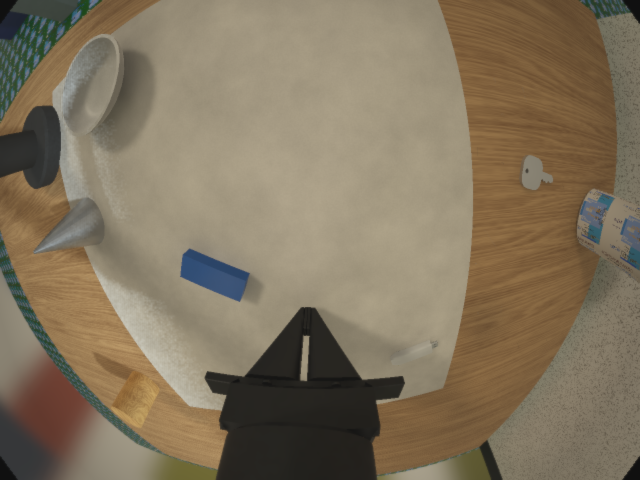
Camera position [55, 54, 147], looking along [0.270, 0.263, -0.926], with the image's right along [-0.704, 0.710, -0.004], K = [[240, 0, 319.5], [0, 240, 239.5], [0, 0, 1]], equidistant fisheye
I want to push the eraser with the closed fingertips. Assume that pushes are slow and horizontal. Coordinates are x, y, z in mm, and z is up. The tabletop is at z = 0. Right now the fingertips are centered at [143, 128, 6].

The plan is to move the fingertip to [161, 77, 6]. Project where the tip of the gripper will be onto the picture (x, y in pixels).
[241, 283]

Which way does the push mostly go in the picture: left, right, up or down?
left

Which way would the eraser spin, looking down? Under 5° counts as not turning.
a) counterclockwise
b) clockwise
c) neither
c

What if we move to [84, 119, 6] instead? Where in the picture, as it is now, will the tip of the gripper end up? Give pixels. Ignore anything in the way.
[359, 252]

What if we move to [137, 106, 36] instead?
[286, 316]

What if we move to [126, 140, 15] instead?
[336, 314]
